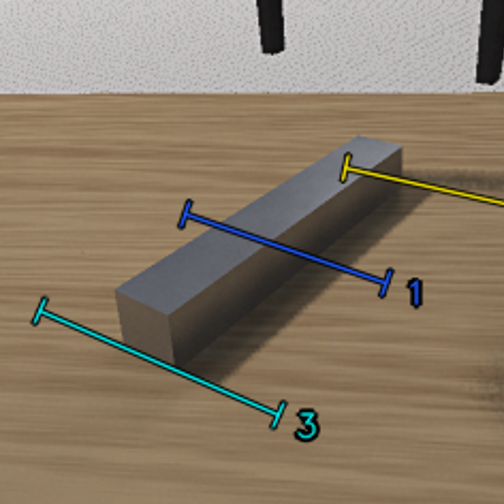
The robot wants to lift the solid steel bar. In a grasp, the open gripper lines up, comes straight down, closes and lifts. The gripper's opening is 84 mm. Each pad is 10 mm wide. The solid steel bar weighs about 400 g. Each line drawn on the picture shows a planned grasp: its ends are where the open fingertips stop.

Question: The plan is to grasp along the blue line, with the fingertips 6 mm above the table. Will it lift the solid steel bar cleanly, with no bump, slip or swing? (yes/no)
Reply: yes
